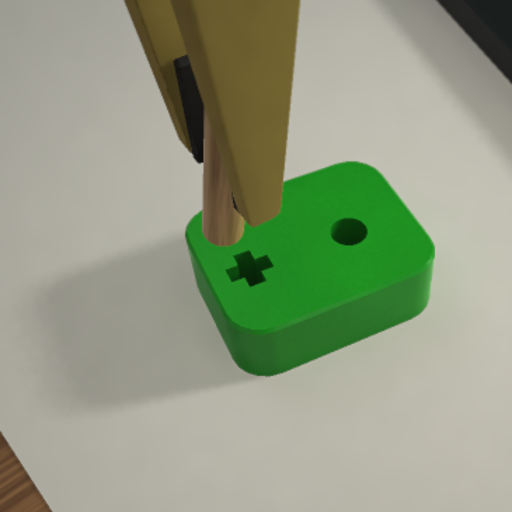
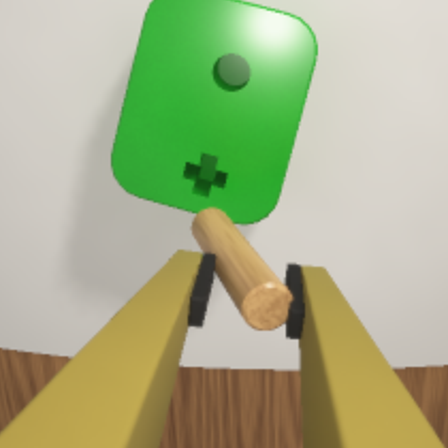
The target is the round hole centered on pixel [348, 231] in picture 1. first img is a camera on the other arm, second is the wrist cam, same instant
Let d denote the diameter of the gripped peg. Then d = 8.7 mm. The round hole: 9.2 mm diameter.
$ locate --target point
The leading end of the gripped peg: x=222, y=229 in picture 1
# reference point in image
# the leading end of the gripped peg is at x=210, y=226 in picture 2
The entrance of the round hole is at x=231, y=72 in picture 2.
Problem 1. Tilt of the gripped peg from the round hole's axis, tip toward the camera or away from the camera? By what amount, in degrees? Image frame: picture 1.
Away, 15°

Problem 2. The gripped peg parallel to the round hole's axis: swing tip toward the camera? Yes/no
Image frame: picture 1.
Yes
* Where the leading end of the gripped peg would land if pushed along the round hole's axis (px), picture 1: x=234, y=290
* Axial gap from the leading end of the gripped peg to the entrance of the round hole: 2.07 cm
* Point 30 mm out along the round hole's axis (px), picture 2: x=221, y=83
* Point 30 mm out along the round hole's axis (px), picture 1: x=348, y=137

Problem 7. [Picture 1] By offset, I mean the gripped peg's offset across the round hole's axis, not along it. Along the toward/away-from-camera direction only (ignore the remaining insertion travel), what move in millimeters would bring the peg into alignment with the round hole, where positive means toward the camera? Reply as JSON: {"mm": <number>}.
{"mm": -15.5}

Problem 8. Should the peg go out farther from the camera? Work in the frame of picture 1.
Yes
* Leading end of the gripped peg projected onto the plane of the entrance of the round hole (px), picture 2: x=217, y=201
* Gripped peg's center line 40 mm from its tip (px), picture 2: x=262, y=299
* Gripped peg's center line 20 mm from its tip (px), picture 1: x=226, y=179

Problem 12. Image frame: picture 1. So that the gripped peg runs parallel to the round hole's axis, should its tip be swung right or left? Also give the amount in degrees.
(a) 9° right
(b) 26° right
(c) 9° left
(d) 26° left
a

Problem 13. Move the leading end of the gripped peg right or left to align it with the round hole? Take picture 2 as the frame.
Right

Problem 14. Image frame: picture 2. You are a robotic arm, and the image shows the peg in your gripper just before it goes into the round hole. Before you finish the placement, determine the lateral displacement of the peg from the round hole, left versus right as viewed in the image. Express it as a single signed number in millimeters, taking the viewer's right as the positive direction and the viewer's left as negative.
-3.6 mm

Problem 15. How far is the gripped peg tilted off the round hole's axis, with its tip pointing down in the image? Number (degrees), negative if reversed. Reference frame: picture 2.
-2

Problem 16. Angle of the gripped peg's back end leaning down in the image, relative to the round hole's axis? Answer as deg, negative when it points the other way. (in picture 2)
2
